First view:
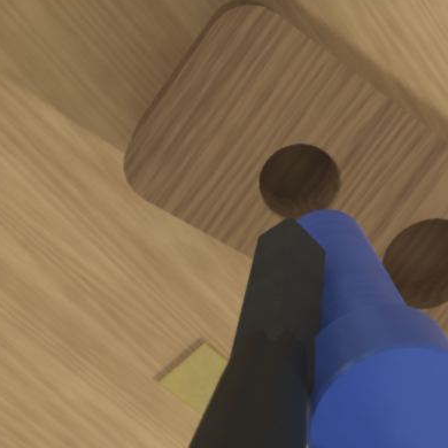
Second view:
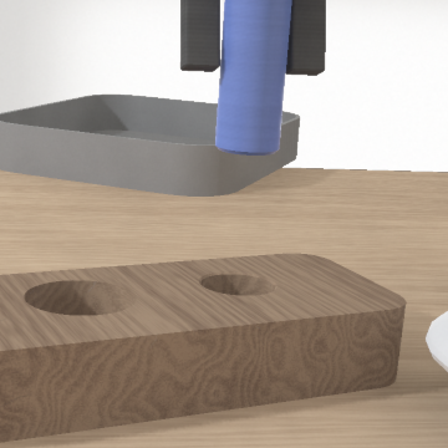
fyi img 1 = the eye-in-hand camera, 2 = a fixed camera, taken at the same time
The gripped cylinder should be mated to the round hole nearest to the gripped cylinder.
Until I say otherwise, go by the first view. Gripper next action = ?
It's lined up and straight, so slide it straight in.
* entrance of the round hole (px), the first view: x=299, y=182
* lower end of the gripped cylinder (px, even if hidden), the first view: x=322, y=246
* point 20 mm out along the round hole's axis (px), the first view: x=311, y=210
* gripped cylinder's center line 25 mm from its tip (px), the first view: x=348, y=307
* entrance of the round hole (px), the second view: x=237, y=283
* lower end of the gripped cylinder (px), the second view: x=246, y=150
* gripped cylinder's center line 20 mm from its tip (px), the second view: x=252, y=77
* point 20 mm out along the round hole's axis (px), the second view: x=242, y=216
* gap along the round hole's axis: 0.039 m
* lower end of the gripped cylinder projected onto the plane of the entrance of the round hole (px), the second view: x=237, y=282
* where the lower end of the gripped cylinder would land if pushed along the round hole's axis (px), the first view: x=297, y=185
